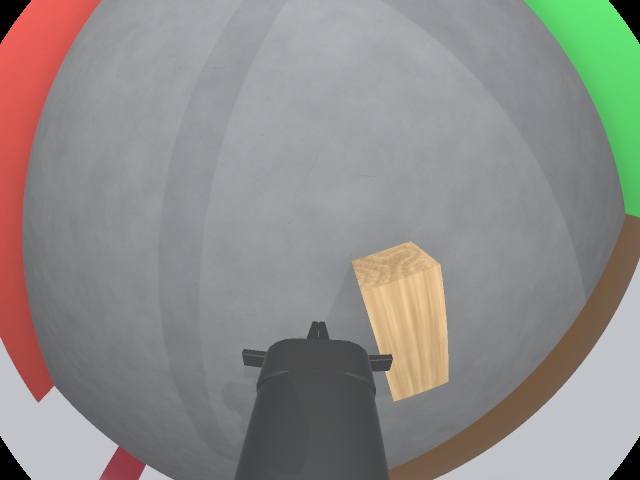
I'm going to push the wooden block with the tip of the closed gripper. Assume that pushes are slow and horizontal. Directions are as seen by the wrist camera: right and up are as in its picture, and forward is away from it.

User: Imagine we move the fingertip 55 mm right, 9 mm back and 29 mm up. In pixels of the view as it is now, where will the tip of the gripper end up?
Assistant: [385, 292]

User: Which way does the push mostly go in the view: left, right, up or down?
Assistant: right

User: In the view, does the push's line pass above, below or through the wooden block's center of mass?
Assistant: Above it

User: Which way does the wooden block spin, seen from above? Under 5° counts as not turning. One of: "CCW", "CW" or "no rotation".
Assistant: CW

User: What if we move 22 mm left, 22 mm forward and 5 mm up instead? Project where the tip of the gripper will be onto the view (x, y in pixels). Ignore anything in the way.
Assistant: [295, 310]

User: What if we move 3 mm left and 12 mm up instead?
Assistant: [314, 310]
